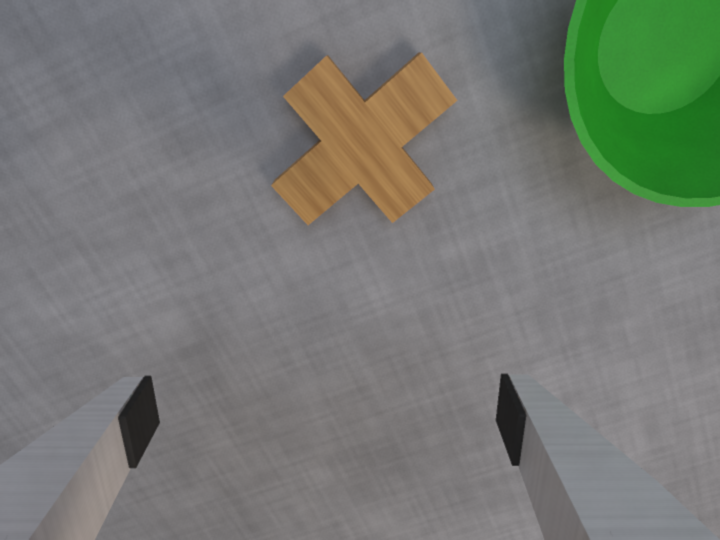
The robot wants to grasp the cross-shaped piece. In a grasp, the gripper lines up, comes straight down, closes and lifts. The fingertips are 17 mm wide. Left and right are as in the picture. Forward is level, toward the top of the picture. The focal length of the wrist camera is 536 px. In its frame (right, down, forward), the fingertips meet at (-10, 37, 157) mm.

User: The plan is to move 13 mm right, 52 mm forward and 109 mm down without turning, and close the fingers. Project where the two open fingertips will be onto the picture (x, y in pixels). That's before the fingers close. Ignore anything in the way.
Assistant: (253, 152) and (479, 150)

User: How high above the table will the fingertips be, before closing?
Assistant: 6 mm

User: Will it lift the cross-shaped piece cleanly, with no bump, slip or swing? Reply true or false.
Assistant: true

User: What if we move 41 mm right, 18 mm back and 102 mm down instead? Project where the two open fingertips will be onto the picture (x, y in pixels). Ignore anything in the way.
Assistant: (320, 300) and (528, 299)

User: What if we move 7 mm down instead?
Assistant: (164, 384) and (492, 382)

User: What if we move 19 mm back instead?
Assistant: (165, 450) and (491, 448)

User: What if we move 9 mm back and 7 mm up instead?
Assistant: (153, 438) and (500, 436)

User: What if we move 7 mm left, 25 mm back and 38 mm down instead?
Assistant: (183, 391) and (448, 389)
